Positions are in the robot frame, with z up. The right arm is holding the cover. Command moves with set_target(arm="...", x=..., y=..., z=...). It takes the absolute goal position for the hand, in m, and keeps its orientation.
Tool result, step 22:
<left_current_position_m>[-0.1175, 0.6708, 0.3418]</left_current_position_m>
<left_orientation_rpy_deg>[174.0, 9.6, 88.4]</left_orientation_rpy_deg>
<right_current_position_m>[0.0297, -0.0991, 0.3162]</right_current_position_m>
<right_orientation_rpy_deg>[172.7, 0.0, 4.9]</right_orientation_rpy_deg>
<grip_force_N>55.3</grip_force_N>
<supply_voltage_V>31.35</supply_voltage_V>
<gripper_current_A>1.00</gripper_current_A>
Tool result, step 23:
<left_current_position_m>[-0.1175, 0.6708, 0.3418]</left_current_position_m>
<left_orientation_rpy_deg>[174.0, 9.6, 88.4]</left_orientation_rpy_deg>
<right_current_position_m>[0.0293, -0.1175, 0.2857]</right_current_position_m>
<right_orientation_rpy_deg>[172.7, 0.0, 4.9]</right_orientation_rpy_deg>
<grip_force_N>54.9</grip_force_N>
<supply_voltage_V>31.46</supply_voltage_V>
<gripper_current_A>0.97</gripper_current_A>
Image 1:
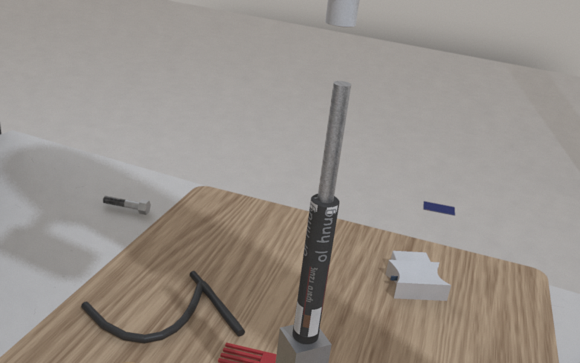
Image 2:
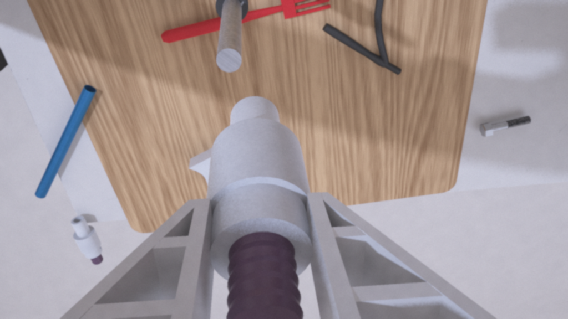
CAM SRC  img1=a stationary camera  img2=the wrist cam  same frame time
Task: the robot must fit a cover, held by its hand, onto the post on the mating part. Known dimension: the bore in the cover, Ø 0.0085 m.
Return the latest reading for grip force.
54.9 N

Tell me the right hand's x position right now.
0.0293
